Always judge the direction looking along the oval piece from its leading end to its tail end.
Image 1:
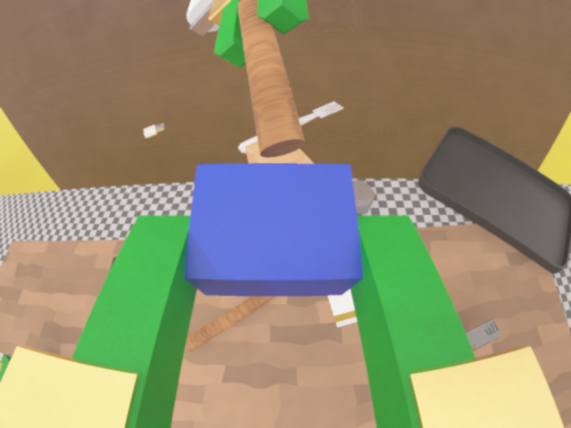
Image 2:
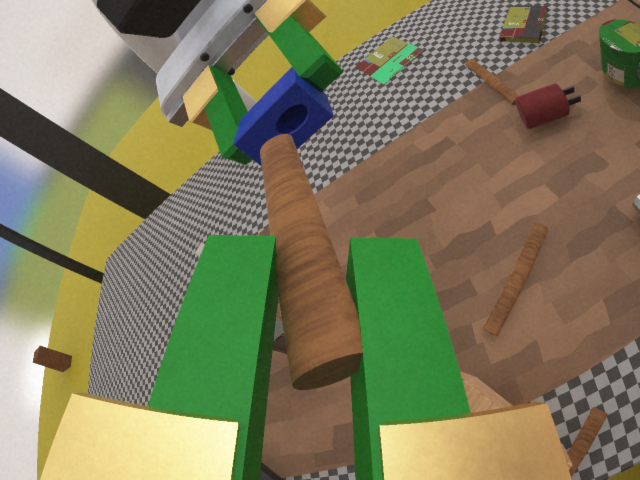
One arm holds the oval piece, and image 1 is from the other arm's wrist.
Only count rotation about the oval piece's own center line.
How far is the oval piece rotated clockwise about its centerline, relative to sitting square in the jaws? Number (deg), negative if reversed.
+28

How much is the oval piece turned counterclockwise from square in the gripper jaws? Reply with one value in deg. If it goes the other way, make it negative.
-28

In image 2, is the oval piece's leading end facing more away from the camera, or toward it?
away
